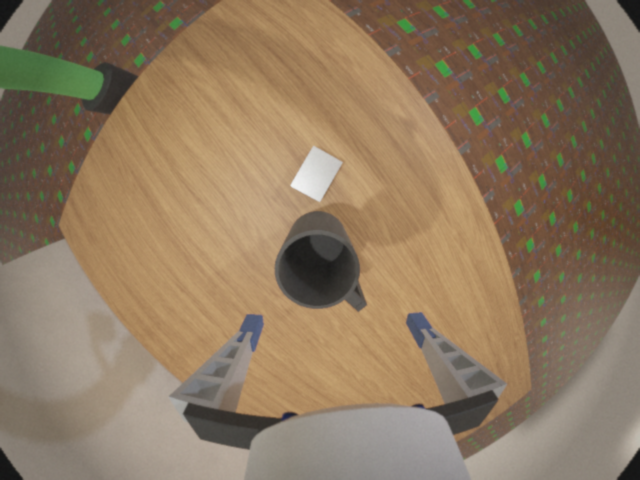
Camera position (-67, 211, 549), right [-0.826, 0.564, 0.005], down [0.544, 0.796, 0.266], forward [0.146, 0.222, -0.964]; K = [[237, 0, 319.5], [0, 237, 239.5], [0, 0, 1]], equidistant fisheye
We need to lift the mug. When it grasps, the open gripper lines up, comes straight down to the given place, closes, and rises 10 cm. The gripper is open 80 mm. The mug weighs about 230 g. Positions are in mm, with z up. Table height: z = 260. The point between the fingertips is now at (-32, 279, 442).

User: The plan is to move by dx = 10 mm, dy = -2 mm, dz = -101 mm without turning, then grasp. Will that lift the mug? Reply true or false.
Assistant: true

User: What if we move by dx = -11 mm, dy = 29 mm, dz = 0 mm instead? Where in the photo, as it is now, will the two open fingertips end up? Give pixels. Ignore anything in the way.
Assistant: (310, 346) and (437, 338)

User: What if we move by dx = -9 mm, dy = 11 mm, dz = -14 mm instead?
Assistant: (290, 313) and (417, 310)
